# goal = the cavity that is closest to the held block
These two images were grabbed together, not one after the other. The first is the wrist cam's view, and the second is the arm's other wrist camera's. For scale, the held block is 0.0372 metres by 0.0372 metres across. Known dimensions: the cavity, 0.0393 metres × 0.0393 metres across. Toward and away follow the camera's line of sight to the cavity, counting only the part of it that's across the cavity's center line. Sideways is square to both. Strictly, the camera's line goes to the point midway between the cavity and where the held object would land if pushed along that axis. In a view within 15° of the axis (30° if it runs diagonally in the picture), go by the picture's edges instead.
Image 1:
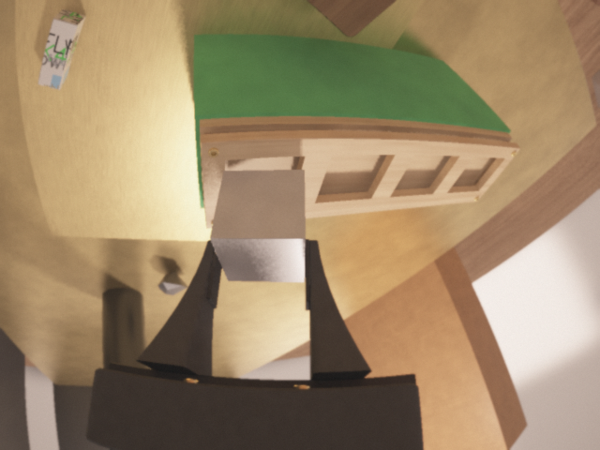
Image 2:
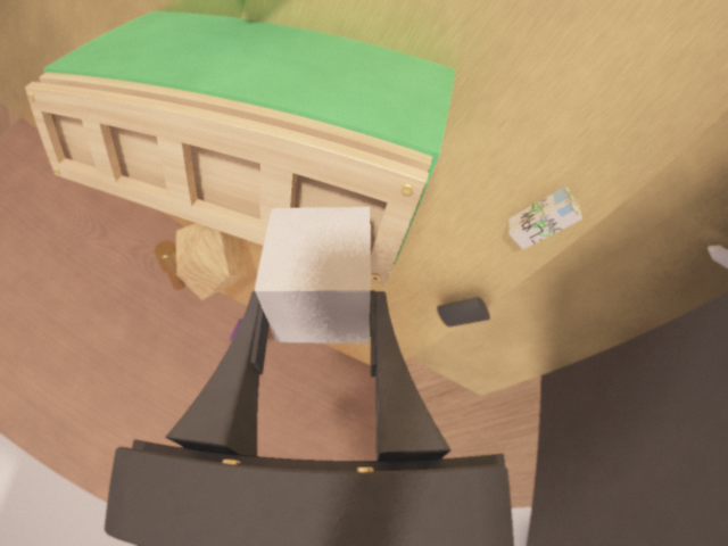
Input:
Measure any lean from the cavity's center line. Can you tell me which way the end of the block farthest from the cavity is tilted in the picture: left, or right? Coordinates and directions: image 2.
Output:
Right
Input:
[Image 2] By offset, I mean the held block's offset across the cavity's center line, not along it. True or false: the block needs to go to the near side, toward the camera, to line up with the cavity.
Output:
True
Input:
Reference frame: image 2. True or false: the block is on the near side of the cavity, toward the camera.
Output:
False
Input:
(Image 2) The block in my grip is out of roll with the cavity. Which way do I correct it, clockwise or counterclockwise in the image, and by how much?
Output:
Clockwise, by 11°.
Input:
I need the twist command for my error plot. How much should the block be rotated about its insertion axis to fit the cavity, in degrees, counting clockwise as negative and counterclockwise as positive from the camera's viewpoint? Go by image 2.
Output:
-11°
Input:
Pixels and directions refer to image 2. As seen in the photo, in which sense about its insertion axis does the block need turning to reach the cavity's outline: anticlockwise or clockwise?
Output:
clockwise
